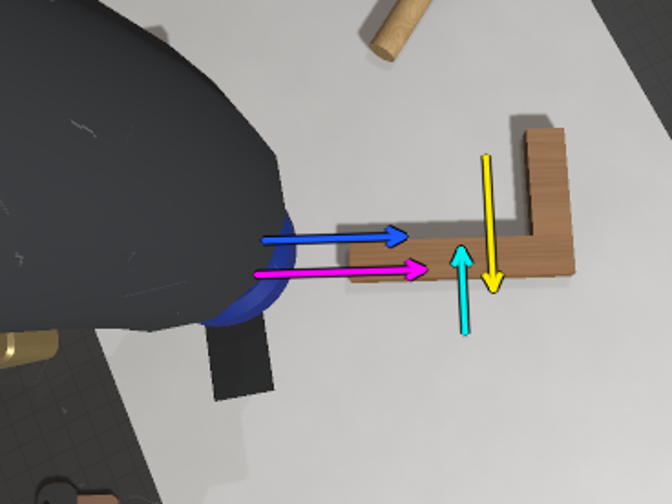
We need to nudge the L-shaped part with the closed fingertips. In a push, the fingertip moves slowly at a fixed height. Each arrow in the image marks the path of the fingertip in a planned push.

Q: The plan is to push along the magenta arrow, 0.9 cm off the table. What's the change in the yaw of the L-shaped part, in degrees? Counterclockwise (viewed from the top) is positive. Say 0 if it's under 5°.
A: 10

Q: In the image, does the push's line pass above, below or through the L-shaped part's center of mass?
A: Below it

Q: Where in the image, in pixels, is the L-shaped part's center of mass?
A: (490, 233)

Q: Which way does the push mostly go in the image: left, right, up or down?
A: right

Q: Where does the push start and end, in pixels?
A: From (256, 274) to (423, 269)
